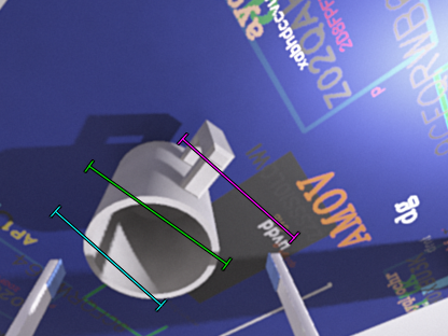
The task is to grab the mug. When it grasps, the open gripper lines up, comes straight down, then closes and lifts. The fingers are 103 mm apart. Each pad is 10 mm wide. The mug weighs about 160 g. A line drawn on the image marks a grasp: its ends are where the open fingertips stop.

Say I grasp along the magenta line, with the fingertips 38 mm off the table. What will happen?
It's held firmly, and lifts cleanly.
